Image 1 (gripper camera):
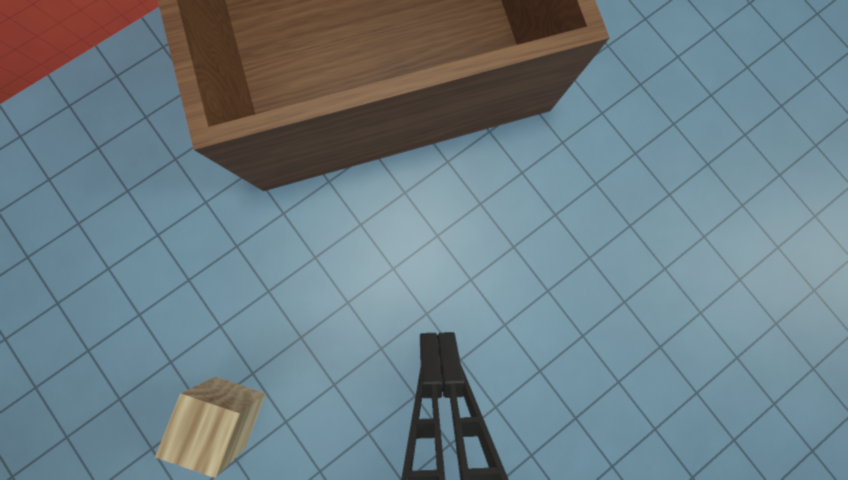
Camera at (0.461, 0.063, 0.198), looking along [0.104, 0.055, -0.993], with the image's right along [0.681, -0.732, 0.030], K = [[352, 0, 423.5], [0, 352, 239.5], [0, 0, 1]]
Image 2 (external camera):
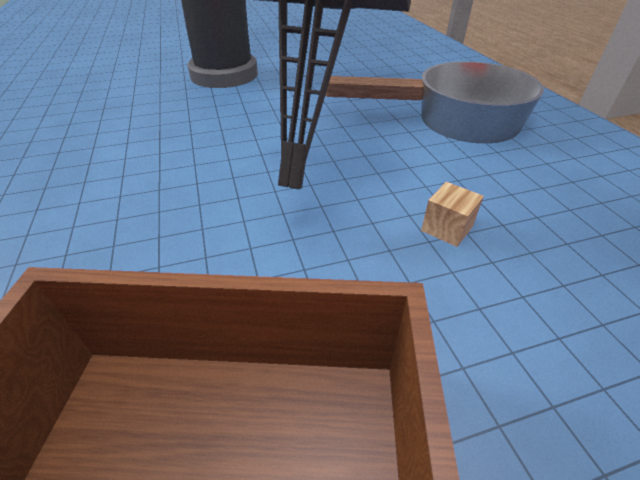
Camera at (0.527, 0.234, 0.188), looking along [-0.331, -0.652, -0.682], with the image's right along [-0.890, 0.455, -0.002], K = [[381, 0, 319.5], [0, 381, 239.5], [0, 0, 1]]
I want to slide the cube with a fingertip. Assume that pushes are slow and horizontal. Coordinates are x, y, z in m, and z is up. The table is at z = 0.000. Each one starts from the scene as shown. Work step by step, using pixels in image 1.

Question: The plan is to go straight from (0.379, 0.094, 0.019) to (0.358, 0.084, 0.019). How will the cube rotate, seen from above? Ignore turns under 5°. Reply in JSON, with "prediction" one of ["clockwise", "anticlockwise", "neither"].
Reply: Center of mass: (215, 422)
Path: (249, 362) to (231, 410)
Looking along the push, its line passes 0.007 m left of the center of mass.
Pushing on the left turns it clockwise.
Answer: {"prediction": "clockwise"}

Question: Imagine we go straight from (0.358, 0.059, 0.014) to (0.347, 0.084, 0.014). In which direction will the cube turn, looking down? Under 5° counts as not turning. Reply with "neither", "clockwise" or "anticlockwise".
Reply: Center of mass: (215, 422)
Path: (274, 442) to (220, 424)
The line of the push goes through the center of mass.
That leaves almost no lever to turn it.
Answer: neither

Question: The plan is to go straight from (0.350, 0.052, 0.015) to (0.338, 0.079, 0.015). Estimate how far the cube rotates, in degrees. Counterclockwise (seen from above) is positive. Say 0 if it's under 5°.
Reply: Center of mass: (215, 422)
Path: (272, 467) to (212, 446)
Looking along the push, its line passes 0.010 m left of the center of mass.
Pushing on the left turns it clockwise.
Answer: -38
